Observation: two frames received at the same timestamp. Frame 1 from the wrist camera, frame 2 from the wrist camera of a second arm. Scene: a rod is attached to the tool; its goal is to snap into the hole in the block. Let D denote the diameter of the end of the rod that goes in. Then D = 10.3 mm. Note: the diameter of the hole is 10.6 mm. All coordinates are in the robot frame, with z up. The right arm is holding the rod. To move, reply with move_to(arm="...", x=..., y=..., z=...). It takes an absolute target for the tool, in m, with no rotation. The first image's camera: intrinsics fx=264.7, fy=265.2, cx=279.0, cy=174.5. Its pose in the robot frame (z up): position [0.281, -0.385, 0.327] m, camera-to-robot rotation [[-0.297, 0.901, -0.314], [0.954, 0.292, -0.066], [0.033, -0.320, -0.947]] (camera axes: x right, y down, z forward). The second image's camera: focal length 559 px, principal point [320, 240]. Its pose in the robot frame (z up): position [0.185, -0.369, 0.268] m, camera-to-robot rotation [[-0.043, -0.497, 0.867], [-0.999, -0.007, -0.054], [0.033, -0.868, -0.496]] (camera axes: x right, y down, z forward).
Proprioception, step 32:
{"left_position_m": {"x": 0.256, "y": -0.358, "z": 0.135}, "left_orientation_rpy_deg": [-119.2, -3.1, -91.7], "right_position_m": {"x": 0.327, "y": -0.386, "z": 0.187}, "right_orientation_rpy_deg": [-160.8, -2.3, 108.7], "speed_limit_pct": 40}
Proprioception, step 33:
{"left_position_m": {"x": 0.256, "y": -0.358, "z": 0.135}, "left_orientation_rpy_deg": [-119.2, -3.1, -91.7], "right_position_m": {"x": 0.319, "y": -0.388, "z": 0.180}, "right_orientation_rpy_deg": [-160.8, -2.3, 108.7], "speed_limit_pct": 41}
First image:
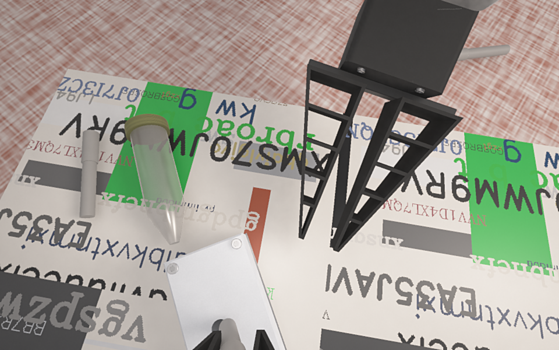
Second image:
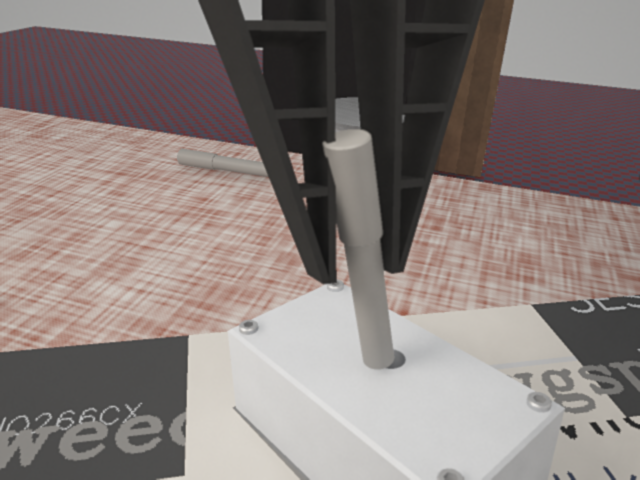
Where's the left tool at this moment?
{"x": 0.256, "y": -0.358, "z": 0.135}
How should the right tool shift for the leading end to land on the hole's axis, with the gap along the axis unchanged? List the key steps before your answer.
Now at {"x": 0.319, "y": -0.388, "z": 0.180}
Move by {"x": 0.003, "y": -0.004, "z": 0.000}
x: 0.319 + 0.003 = 0.322
y: -0.388 - 0.004 = -0.392
z: 0.180 + 0.000 = 0.180
So: move_to(arm="right", x=0.322, y=-0.392, z=0.180)
